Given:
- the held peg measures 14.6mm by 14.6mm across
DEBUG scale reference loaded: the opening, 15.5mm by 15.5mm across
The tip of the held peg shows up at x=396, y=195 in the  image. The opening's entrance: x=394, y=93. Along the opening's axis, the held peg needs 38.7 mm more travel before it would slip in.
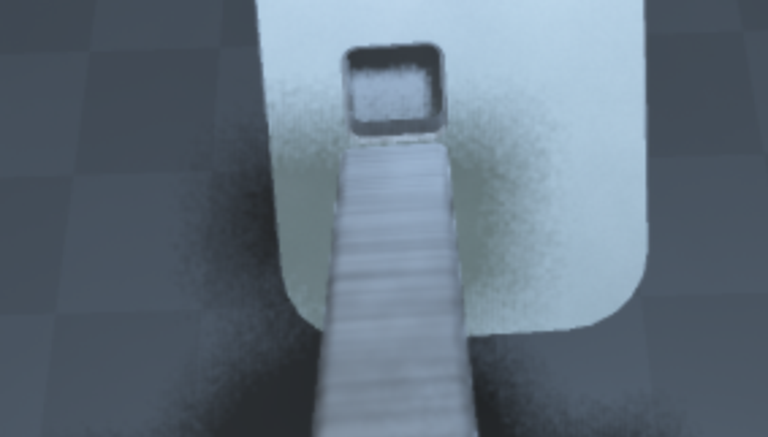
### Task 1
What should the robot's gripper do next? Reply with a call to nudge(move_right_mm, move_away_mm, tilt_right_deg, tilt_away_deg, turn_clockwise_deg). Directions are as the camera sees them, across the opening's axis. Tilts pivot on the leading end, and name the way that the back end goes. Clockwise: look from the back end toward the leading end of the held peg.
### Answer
nudge(-0.3, -0.2, 0, 0, 0)
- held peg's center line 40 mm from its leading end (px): x=397, y=360
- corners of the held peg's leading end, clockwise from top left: x=339, y=149, x=447, y=142, x=453, y=241, x=347, y=248
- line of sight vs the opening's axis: 21°
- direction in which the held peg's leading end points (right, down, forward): [-0.03, -0.24, 0.97]
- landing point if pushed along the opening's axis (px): x=396, y=94
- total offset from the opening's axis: 0 mm
